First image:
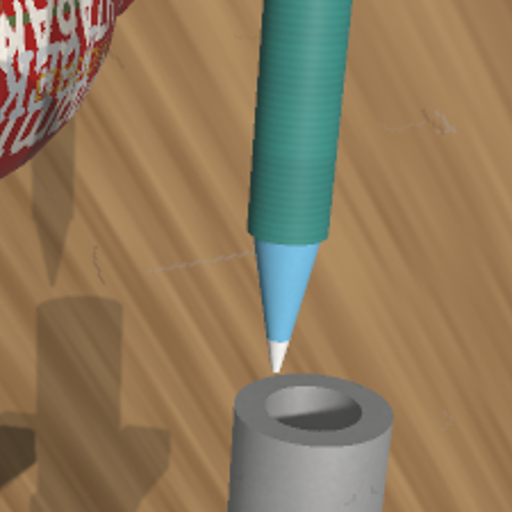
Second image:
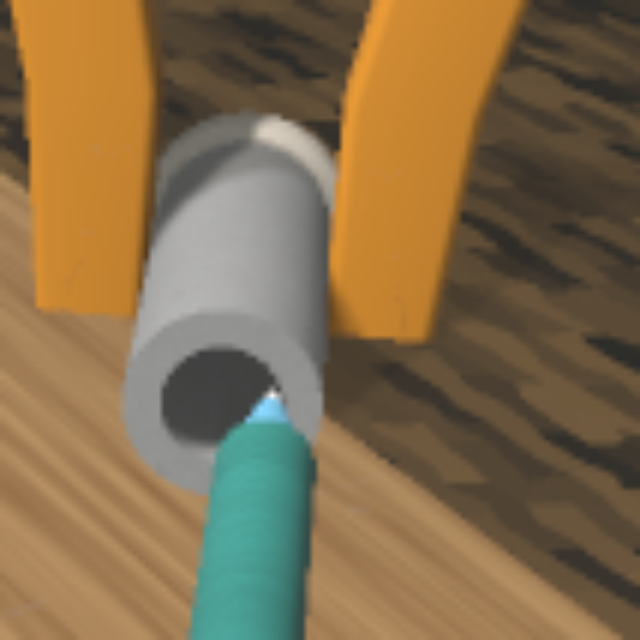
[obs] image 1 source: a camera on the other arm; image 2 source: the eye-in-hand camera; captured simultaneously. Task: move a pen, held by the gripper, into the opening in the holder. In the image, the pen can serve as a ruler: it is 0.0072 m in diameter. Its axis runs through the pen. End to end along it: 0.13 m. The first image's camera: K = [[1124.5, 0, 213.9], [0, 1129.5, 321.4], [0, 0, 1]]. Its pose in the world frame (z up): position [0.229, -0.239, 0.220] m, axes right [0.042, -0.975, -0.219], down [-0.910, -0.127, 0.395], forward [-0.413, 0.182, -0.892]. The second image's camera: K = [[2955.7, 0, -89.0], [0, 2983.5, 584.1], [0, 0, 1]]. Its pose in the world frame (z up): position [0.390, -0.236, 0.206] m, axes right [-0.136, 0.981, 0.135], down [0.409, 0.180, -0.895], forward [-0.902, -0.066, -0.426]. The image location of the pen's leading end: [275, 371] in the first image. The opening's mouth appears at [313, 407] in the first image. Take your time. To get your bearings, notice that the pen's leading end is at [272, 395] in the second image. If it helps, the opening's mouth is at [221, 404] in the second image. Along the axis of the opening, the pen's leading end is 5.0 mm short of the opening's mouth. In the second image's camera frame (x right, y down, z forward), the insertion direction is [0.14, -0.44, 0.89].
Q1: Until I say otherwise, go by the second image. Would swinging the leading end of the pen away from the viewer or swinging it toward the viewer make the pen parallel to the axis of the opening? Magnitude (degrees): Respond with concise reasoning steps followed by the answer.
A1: If it were straight, the pen would be seen about 22° from end-on
It's seen about 22° from end-on
Its rear end leans 22 - 22 = 0°
Answer: 0°
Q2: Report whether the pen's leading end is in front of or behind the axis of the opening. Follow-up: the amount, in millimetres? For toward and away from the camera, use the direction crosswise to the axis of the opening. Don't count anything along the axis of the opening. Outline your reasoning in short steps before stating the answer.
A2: The second image: leading end at [272, 395], opening at [221, 404]
The first image: leading end at [275, 371], opening at [313, 407]
Let g be the gap along the axis, d the offset away from the second image's camera, and s the offset to the right in the second image
s ≈ 3.8 mm
In the second image it looks -1.1 mm out along the axis: 0.38 g + 0.92 d - 0.02 s = -1.1
In the first image it looks 3.0 mm out along the axis: 0.89 g + 0.45 d = 3.0
Solving: g = 5.0 mm, d = -3.2 mm
Answer: 3.2 mm in front
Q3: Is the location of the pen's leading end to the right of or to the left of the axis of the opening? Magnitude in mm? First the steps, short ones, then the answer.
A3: Leading end at [272, 395], opening at [221, 404]
Gap along the axis ≈ 5.0 mm
Pushed straight in, it lands at [274, 369]
Its miss has a component of 49.5 px to the right
Scale that way ≈ 13.17 px/mm
Offset = 49.5 / 13.17 = 3.8 mm
Answer: 3.8 mm right
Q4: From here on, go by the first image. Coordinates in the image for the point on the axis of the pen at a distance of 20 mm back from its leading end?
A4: [293, 158]
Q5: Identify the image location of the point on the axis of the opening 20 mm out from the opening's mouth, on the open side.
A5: [331, 207]
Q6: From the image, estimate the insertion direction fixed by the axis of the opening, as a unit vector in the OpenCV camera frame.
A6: [-0.05, 0.92, 0.39]
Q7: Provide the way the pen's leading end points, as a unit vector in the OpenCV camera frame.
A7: [-0.06, 0.92, 0.39]
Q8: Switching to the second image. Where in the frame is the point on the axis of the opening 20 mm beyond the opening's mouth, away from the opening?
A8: [208, 513]
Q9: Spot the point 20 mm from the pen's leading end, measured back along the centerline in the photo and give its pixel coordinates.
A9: [261, 505]
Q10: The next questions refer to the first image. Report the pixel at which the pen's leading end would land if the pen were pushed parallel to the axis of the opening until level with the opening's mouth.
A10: [271, 419]
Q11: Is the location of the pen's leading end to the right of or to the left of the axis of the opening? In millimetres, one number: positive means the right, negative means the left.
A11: -3.8
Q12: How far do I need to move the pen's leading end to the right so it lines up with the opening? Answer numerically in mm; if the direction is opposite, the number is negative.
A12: +3.8
